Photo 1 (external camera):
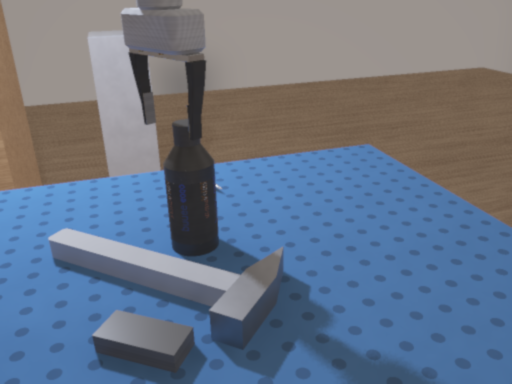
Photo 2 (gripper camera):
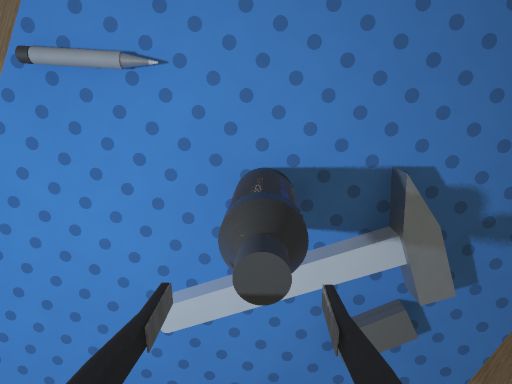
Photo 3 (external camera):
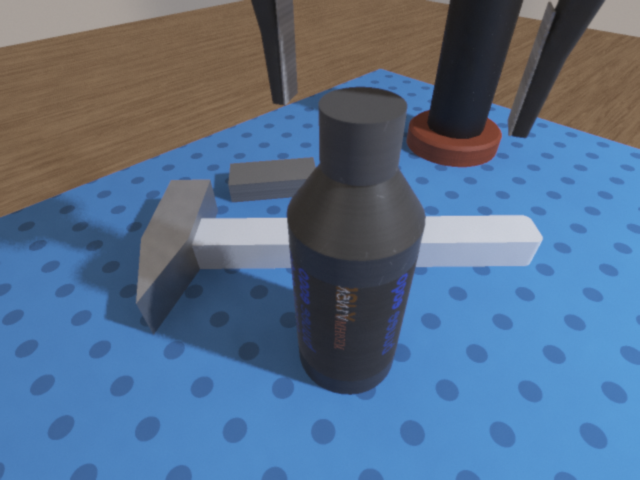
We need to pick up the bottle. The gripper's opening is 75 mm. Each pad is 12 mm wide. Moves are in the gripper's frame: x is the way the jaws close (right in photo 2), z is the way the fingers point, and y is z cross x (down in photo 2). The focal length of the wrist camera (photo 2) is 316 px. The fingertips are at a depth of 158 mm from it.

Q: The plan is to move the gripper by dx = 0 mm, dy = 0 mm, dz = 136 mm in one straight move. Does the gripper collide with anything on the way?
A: Yes

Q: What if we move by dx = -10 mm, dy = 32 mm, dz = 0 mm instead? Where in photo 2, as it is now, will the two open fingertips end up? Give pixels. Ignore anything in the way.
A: (158, 345) and (300, 348)

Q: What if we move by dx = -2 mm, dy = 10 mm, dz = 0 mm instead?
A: (169, 310) and (317, 313)

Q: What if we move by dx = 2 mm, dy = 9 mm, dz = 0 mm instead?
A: (178, 308) and (326, 310)

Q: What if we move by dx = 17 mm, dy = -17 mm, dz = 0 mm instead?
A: (205, 262) and (360, 264)

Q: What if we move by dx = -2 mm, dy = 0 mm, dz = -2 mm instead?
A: (167, 295) and (318, 297)

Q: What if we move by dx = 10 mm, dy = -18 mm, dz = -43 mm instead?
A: (162, 316) and (374, 319)

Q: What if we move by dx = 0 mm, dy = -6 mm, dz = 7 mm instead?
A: (175, 275) and (320, 277)
